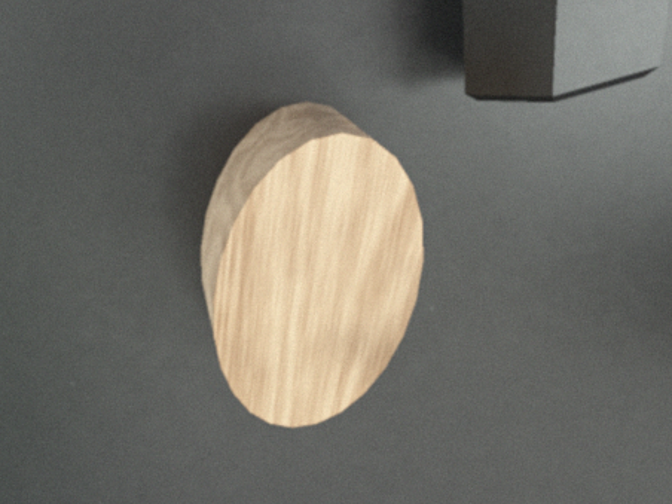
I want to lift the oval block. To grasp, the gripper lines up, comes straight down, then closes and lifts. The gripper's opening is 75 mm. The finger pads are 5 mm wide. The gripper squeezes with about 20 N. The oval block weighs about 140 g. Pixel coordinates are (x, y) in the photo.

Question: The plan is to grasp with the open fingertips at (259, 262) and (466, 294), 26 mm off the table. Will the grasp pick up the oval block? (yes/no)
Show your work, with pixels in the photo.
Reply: Way in: a finger hits the oval block at (251, 287).
Answer: no
